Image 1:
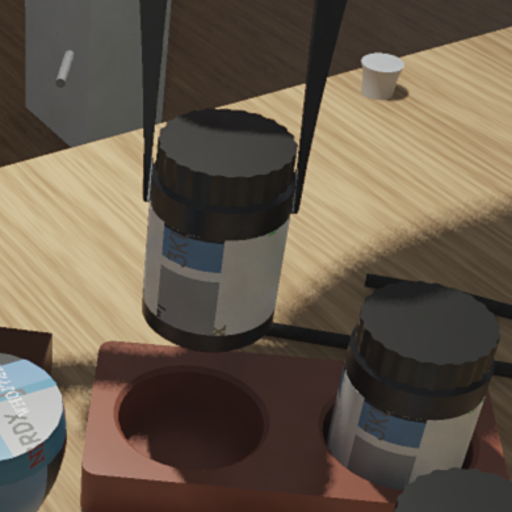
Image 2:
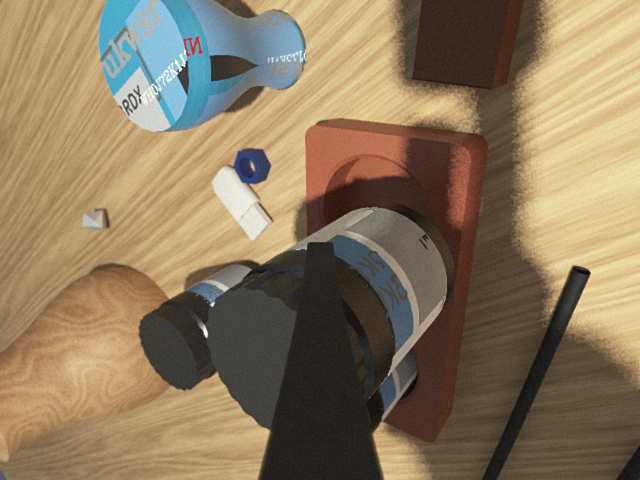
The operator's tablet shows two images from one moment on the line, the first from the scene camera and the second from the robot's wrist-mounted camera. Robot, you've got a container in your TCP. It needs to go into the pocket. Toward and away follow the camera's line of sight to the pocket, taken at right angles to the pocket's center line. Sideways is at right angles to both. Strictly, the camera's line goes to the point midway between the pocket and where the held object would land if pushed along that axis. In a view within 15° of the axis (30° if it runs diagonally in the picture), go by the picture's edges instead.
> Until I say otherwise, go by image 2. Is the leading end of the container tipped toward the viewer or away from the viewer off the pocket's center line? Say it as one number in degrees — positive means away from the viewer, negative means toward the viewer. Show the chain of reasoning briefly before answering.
If it were straight, the container would be seen about 36° from end-on
It's seen about 36° from end-on
Its tail end leans 36 - 36 = 0°
Answer: 0
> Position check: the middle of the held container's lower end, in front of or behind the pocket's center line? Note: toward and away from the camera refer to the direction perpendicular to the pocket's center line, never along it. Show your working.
Image 2: leading end at [392, 262], pocket at [372, 219]
Image 1: leading end at [206, 314], pocket at [191, 415]
Let g be the gap along the axis, d the offset away from image 2's camera, and s the offset downward in image 2
s ≈ 20.9 mm
In image 2 it looks 2.6 mm out along the axis: 0.57 g + 0.82 d - 0.06 s = 2.6
In image 1 it looks 41.5 mm out along the axis: 0.74 g - 0.45 d + 0.49 s = 41.5
Solving: g = 31.7 mm, d = -17.3 mm
Answer: In front
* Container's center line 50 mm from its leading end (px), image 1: [219, 209]
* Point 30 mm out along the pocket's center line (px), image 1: [198, 358]
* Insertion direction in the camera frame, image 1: [-0.01, 0.75, 0.66]
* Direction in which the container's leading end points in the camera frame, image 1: [-0.01, 0.75, 0.66]
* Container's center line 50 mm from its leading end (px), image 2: [324, 320]
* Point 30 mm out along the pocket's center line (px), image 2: [338, 240]
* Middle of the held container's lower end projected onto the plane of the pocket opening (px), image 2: [424, 236]
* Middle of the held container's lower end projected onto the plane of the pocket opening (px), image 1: [199, 373]
